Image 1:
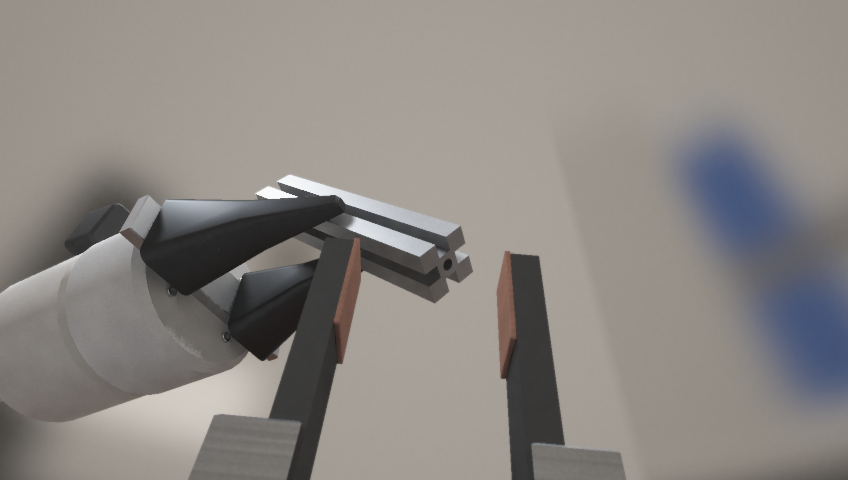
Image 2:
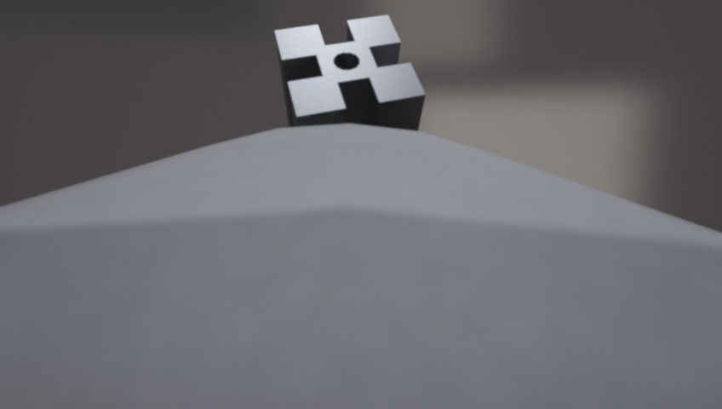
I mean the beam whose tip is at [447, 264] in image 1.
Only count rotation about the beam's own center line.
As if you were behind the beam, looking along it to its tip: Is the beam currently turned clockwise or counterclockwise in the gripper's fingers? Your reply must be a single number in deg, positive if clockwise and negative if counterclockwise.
-15

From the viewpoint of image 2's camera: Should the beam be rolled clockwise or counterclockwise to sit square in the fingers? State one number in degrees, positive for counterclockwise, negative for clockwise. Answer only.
-15

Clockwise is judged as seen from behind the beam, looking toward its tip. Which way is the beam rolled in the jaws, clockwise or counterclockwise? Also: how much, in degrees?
Counterclockwise, 15°
